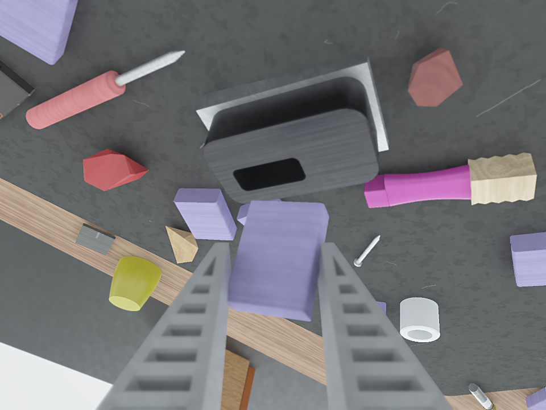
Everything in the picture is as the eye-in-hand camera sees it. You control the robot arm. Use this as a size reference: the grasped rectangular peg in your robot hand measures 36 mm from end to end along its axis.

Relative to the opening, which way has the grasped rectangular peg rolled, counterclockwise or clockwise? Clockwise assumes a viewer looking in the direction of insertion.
clockwise
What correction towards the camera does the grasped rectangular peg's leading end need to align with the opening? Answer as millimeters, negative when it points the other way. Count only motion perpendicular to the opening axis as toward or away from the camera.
-13.8
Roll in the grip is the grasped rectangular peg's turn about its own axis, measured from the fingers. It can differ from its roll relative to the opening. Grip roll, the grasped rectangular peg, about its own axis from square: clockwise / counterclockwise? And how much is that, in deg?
counterclockwise, 18°
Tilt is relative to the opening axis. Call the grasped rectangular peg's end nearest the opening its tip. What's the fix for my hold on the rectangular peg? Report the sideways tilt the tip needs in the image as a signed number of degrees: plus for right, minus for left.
-6°
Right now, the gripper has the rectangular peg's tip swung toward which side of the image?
Right
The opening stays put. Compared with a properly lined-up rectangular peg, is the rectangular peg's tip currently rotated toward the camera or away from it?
The tip is rotated 13° toward the camera.
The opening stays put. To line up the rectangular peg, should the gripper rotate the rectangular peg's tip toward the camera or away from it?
Rotate the tip 13° away from the camera.
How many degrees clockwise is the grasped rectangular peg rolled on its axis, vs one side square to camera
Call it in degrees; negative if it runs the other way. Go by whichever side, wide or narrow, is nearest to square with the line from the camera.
-22
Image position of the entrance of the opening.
[269, 175]
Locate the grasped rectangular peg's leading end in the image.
[289, 209]
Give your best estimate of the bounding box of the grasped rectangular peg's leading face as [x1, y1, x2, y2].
[249, 200, 329, 218]
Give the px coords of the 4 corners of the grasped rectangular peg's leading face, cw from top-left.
[249, 200], [323, 203], [329, 218], [259, 214]
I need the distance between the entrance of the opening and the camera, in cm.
17.3 cm
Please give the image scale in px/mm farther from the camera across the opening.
1.7
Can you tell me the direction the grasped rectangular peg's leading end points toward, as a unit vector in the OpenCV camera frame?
[0.21, -0.86, 0.46]
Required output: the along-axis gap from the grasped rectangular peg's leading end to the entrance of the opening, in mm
28.3 mm
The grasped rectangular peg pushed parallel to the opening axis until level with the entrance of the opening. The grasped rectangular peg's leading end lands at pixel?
[295, 153]
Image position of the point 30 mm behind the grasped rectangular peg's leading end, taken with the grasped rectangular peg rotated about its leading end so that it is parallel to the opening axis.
[281, 286]
